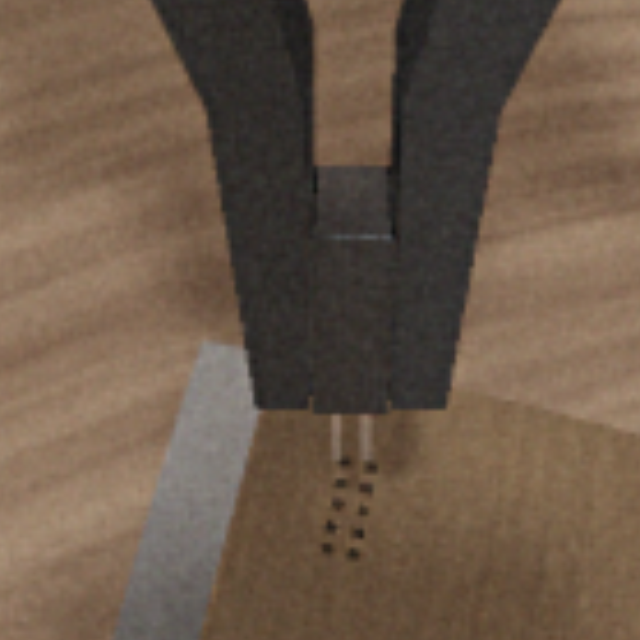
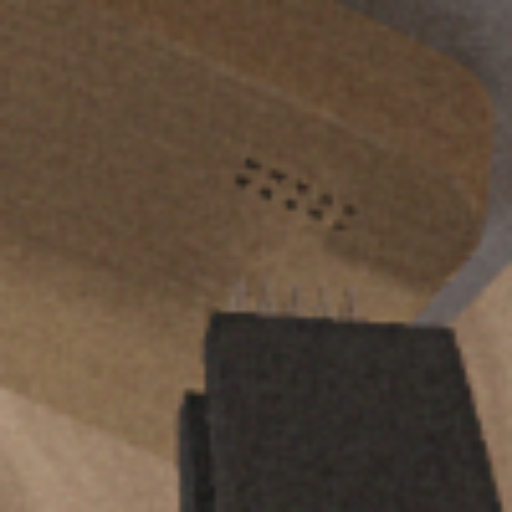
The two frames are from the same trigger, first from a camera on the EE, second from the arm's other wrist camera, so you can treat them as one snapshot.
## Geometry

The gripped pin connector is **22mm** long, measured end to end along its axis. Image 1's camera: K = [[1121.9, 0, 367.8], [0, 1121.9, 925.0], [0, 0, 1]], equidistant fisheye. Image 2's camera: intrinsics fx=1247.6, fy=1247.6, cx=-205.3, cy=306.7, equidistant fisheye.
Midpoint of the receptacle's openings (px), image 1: [349, 506]
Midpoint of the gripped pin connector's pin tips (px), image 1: [350, 422]
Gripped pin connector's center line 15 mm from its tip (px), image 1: [351, 278]
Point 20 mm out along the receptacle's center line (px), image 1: [373, 386]
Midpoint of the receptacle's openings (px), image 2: [295, 196]
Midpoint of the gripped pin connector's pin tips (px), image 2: [291, 294]
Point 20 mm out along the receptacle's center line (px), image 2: [248, 370]
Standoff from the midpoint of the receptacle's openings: 11.9 mm
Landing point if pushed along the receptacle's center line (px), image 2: [316, 195]
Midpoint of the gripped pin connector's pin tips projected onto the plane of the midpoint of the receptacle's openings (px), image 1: [339, 490]

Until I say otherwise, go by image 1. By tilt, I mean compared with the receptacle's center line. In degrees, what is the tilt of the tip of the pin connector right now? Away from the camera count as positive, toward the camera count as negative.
-18°

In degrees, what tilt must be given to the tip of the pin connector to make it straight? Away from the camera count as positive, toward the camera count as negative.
+18°

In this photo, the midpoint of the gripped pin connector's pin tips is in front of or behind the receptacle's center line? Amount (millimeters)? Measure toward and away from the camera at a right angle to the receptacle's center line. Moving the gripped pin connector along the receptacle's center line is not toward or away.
1.6 mm behind

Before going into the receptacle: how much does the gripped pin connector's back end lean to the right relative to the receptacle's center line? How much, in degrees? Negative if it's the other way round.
-8

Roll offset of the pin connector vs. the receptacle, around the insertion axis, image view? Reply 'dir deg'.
ccw 9

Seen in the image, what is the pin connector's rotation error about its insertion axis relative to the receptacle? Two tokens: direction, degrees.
anticlockwise 9

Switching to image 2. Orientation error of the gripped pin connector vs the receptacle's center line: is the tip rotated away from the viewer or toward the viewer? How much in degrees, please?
4° away

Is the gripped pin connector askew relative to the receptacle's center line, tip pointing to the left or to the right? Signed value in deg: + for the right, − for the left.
-19

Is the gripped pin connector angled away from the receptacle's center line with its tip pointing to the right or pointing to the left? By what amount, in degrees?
19° left
